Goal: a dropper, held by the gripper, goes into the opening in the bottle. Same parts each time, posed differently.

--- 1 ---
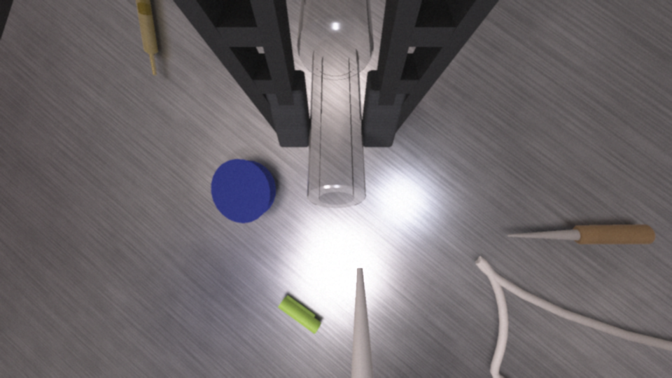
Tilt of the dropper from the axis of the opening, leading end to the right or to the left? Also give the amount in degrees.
right, 1°
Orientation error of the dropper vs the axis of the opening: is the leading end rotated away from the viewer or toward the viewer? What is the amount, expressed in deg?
toward, 1°
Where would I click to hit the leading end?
[359, 267]
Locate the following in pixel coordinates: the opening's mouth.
[336, 198]
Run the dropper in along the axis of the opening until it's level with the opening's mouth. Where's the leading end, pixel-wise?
[357, 205]
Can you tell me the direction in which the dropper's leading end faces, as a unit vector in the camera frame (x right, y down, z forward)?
[0.01, -0.92, 0.39]

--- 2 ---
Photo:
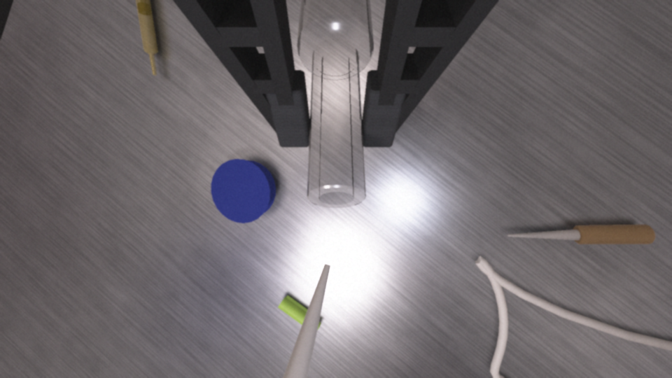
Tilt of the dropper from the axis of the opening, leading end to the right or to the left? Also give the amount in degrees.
right, 16°
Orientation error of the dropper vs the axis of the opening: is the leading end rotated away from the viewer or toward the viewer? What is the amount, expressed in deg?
0°
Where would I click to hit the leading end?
[327, 264]
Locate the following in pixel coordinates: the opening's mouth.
[336, 198]
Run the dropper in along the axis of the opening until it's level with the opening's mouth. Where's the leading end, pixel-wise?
[328, 203]
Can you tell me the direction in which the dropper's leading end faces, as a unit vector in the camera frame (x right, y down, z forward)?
[0.27, -0.88, 0.39]

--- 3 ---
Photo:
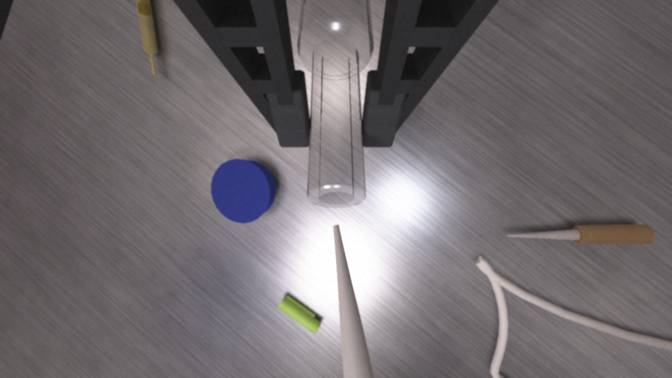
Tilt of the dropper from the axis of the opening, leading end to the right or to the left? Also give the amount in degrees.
left, 8°
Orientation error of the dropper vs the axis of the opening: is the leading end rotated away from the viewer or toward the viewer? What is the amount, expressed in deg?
away, 3°
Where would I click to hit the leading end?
[335, 225]
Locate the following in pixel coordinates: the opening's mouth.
[336, 198]
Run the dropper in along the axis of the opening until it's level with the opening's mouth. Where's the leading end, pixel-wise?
[335, 201]
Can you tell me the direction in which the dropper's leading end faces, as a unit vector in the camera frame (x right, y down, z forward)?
[-0.14, -0.89, 0.44]

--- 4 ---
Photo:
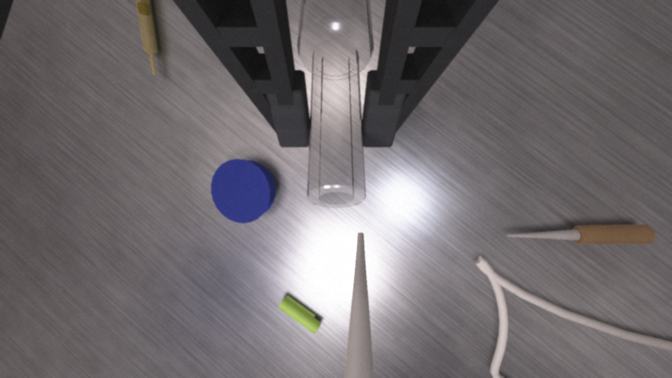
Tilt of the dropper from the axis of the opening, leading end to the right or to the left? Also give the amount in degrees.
right, 3°
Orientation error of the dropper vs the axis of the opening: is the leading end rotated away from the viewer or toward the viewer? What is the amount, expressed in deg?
away, 7°
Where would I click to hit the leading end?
[360, 233]
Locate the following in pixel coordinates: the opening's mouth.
[336, 198]
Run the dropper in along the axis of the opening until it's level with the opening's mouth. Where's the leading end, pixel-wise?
[359, 202]
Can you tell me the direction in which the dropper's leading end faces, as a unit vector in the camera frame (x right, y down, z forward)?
[0.05, -0.86, 0.50]

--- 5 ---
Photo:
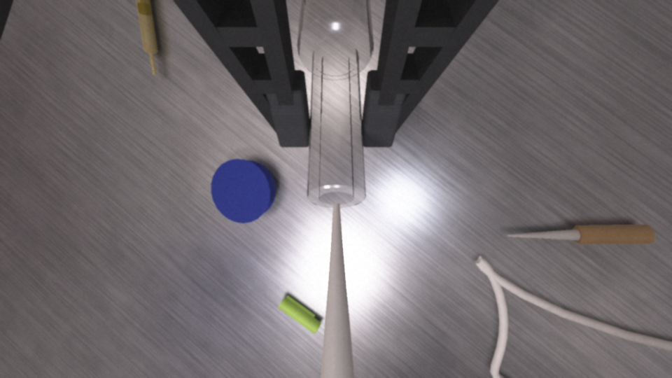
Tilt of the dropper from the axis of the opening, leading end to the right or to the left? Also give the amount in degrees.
0°
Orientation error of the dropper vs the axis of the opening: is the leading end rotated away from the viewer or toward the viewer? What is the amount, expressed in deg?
0°
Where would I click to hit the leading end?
[336, 204]
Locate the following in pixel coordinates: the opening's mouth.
[336, 198]
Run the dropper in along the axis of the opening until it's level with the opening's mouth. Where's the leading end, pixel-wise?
[336, 198]
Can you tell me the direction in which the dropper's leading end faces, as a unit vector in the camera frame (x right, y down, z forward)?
[-0.01, -0.92, 0.40]

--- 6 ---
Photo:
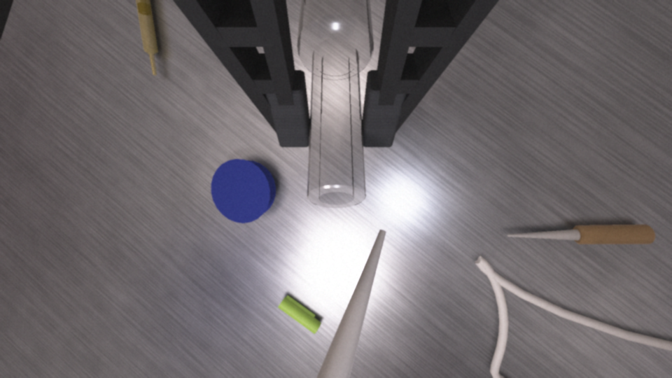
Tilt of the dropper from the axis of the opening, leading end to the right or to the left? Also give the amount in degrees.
right, 22°
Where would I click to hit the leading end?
[382, 230]
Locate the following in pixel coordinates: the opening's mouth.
[336, 198]
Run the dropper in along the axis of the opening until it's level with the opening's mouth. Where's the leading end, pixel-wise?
[380, 197]
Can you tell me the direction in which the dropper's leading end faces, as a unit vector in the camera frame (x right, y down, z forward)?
[0.37, -0.85, 0.37]

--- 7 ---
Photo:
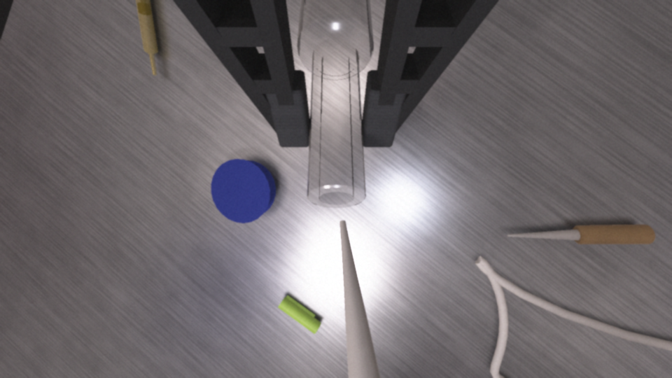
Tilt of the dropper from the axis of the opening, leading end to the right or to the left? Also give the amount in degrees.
left, 7°
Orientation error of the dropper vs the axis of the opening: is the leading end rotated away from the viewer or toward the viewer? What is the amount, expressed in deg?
away, 6°
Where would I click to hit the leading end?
[342, 221]
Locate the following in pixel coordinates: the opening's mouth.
[336, 198]
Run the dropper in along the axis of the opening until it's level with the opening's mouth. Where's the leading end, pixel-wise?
[342, 203]
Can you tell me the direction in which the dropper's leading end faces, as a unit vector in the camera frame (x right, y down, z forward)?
[-0.12, -0.86, 0.49]

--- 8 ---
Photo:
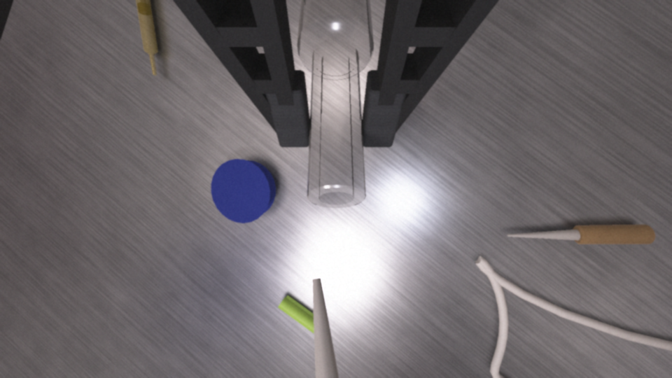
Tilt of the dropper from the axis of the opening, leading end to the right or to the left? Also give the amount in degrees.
left, 8°
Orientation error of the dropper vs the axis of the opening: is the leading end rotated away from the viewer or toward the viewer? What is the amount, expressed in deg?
away, 2°
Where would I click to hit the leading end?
[316, 278]
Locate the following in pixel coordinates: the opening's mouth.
[336, 198]
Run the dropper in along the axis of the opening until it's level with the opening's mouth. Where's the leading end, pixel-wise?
[318, 180]
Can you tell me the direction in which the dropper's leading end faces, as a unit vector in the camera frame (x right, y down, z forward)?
[-0.14, -0.90, 0.42]
